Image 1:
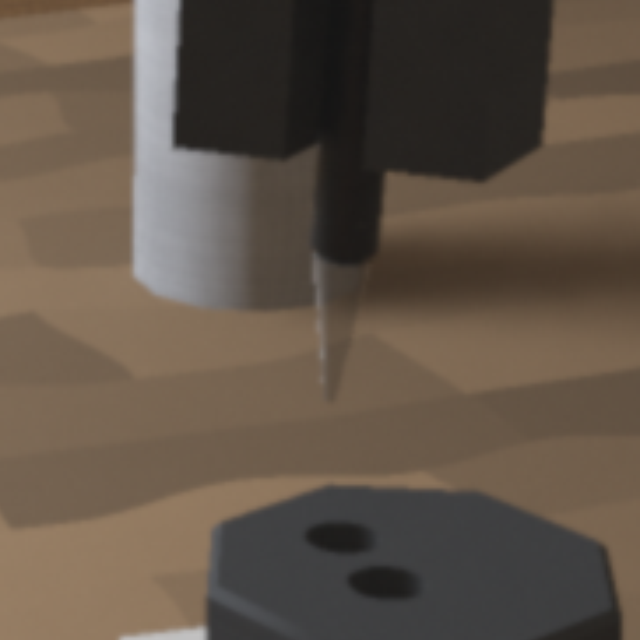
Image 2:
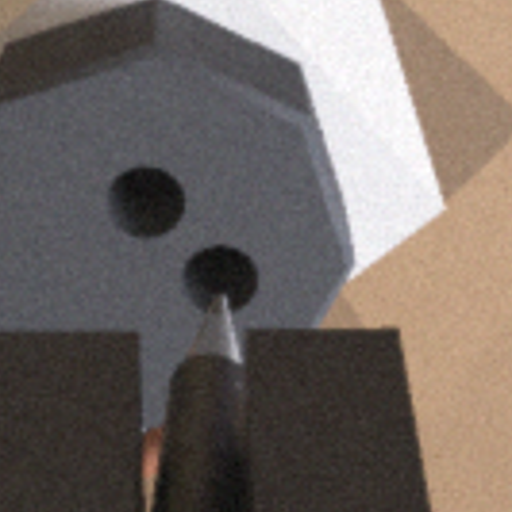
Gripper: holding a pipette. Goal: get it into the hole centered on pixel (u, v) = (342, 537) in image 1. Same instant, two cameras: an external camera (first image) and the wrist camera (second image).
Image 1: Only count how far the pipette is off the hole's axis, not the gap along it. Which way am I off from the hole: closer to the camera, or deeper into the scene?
Closer to the camera.

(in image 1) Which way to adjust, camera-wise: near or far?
Far.

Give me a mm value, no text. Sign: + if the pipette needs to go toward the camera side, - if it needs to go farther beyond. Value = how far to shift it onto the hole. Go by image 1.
-7

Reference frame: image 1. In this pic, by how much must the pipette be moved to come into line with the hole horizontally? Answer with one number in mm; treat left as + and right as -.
-2 mm

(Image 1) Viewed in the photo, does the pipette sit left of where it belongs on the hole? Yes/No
Yes

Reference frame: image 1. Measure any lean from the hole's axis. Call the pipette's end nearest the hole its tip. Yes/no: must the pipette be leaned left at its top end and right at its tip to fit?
yes

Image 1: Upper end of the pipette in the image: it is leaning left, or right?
right
